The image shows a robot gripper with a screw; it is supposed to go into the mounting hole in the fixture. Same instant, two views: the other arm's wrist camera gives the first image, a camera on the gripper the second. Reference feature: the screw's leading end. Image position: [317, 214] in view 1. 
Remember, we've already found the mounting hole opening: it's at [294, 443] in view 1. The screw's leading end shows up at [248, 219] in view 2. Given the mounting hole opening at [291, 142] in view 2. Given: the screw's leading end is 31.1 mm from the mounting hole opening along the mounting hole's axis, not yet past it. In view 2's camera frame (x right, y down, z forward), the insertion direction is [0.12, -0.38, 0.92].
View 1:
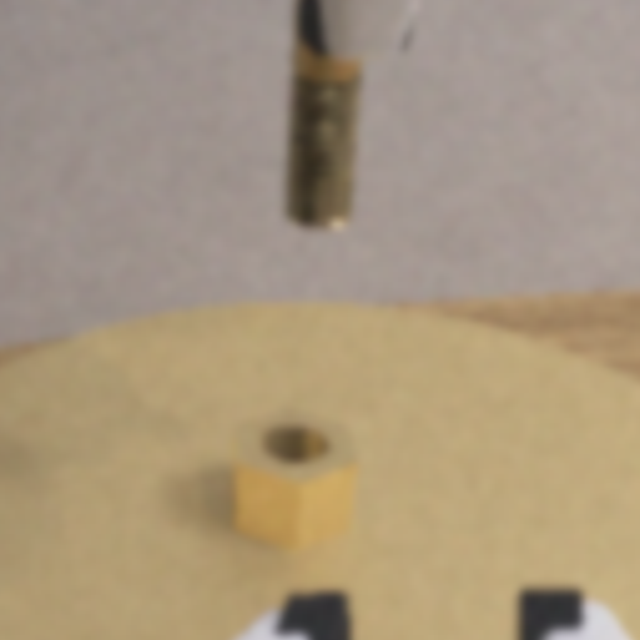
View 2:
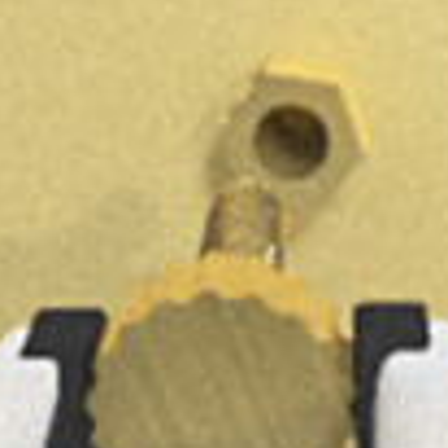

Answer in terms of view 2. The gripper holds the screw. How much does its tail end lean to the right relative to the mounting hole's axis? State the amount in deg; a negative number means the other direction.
4
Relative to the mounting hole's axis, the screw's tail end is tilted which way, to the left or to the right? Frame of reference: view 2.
right
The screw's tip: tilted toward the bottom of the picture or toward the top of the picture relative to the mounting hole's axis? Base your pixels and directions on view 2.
up
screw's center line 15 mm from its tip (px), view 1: [324, 95]
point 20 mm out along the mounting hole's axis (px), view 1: [309, 303]
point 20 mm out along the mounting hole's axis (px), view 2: [271, 189]
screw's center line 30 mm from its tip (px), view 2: [227, 365]
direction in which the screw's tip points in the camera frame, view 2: [0.05, -0.46, 0.89]
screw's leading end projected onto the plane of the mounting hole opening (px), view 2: [281, 142]
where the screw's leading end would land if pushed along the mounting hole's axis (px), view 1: [293, 439]
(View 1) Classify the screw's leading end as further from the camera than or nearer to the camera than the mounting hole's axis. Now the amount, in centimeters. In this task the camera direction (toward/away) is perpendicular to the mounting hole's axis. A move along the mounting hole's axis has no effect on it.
further, 0.1 cm
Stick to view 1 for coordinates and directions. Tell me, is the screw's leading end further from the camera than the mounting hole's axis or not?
yes
